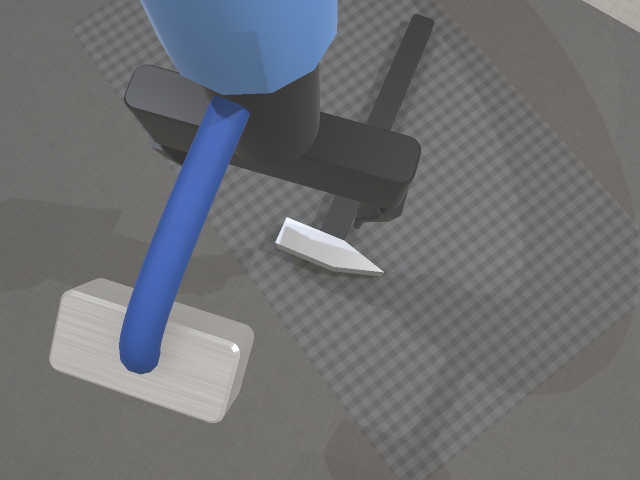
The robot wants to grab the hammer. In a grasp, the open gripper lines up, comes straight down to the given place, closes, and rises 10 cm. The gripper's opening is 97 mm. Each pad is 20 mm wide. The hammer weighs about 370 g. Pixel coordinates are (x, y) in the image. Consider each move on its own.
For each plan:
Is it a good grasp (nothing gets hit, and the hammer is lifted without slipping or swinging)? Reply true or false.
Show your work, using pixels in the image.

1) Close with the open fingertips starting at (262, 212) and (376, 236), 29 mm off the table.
Way in: clear.
Between the pads: nothing. They close 5 mm short of it.
Answer: false

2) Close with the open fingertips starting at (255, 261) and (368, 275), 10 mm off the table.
Way in: a finger hits the hammer at (371, 262).
Answer: false

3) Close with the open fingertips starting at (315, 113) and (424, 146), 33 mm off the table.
Way in: clear.
Between the pads: nothing. They close 16 mm short of it.
Answer: false

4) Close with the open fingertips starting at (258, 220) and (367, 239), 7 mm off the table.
Way in: clear.
The fingers overlap it by 16 mm from their tips.
Width at the pads: 55 mm
Once gripped, the pads press on it about 10° from head-on.
Weight: about 370 g
Center of mass: (330, 231), 11 mm horizontally from the middle of where it's gripped
The pads can hold that.
Answer: true

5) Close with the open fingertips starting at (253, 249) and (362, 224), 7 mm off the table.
Way in: clear.
The fingers overlap it by 17 mm from their tips.
Width at the pads: 68 mm
Once gripped, the pads press on it about 10° from head-on.
Weight: about 370 g
Center of mass: (330, 231), 15 mm horizontally from the middle of where it's gripped
The pads can hold that.
Answer: true

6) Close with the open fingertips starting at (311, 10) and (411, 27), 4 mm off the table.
Way in: a finger hits the hammer at (417, 28).
Answer: false
